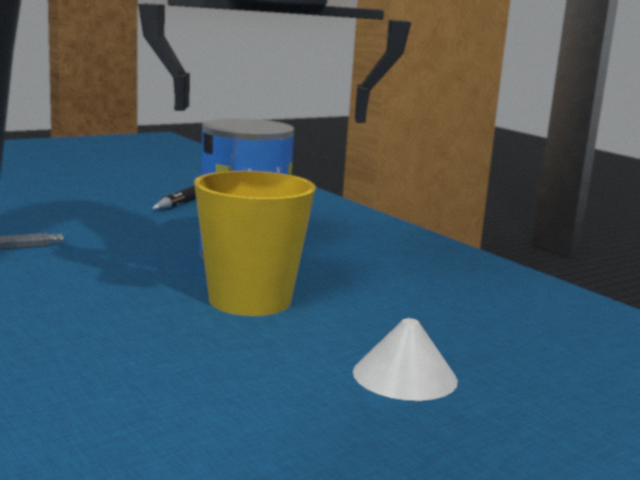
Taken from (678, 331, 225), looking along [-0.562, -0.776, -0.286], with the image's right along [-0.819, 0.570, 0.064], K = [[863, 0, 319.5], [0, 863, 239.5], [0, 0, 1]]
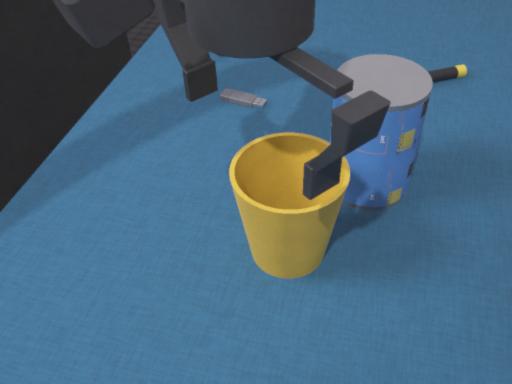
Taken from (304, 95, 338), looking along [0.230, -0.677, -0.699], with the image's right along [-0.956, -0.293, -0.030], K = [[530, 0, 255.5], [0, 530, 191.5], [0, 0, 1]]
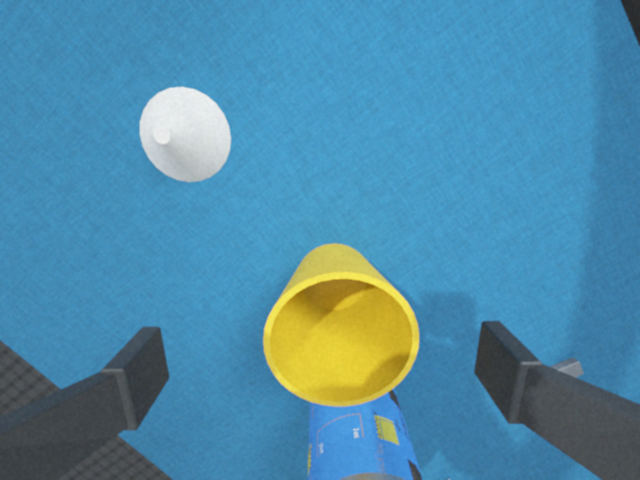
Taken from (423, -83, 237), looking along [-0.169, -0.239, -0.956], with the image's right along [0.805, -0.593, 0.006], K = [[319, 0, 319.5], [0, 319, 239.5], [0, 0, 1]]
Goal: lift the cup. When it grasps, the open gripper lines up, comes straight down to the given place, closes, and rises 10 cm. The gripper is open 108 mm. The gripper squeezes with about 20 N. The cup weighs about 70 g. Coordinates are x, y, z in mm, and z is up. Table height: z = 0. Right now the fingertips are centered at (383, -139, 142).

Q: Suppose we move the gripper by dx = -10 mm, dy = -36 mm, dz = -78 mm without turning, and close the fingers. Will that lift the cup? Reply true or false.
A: true

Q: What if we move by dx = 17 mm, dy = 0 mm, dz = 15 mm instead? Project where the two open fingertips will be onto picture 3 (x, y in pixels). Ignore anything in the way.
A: (184, 355) and (550, 349)

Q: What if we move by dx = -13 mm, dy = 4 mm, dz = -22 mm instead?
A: (161, 329) and (420, 325)

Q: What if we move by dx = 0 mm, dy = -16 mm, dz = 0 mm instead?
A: (197, 382) and (497, 377)

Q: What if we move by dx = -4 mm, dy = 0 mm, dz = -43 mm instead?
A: (200, 300) and (426, 296)
